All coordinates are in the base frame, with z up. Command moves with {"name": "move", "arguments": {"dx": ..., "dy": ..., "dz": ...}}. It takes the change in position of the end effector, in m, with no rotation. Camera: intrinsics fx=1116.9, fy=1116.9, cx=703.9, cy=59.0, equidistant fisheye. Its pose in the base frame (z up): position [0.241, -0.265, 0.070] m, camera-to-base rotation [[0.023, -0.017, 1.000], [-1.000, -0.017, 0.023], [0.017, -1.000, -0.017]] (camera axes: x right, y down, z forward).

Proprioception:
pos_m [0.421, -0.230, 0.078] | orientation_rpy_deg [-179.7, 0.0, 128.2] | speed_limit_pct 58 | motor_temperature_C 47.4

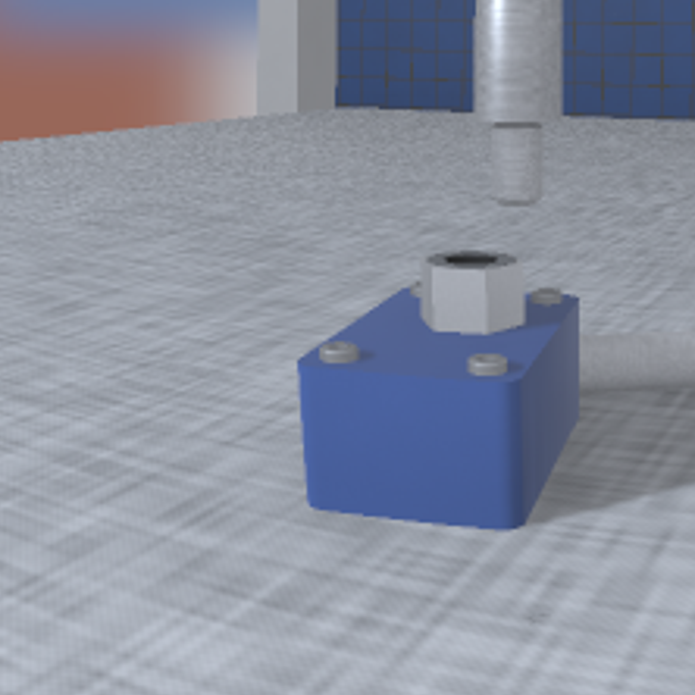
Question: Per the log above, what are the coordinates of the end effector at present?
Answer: [0.421, -0.230, 0.078]
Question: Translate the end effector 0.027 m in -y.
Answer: {"name": "move", "arguments": {"dx": 0.000, "dy": -0.027, "dz": 0.000}}
